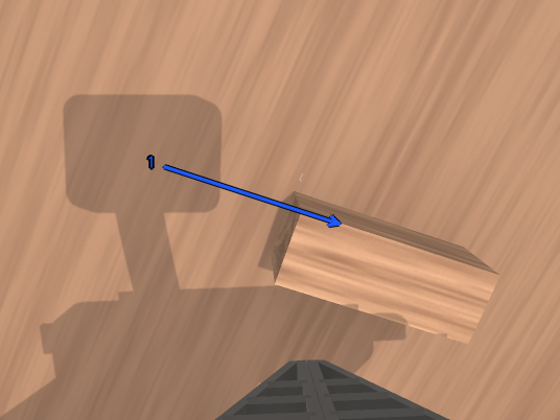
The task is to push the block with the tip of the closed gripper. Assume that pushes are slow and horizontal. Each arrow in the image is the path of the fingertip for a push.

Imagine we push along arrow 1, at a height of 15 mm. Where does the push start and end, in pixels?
From (165, 167) to (338, 223)

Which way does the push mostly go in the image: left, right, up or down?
right

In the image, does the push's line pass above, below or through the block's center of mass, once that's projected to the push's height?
Above it

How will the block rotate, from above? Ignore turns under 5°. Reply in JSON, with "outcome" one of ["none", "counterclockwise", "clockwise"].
{"outcome": "clockwise"}
